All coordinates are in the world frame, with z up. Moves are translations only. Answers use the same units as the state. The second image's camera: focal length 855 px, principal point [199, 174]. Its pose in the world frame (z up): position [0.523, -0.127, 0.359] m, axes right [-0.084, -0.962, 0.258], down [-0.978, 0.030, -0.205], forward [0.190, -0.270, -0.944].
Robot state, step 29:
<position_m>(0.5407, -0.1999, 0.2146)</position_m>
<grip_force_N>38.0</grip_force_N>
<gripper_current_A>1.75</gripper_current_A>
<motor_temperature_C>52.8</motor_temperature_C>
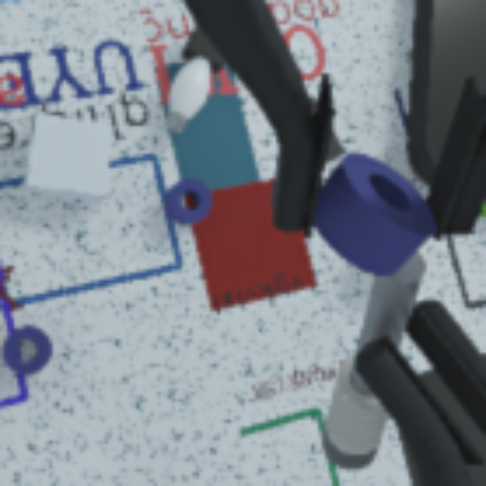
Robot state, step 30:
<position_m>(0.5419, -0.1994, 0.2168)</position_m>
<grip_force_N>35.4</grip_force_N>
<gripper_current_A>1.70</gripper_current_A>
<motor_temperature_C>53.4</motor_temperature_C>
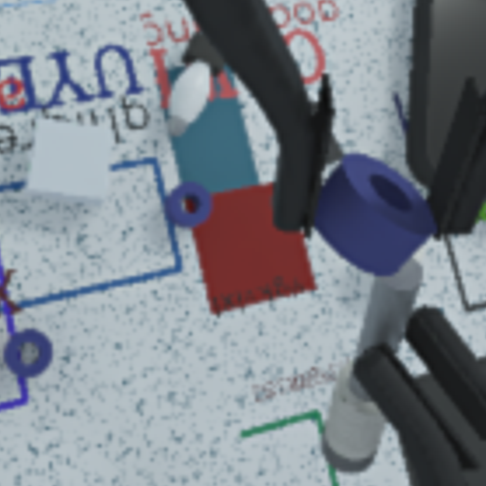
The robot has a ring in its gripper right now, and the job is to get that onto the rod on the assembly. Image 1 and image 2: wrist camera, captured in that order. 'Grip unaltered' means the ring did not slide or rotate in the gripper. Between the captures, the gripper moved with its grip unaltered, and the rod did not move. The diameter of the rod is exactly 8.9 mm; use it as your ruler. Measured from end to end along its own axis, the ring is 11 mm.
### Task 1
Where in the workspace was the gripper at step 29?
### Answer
(0.5407, -0.1999, 0.2146)
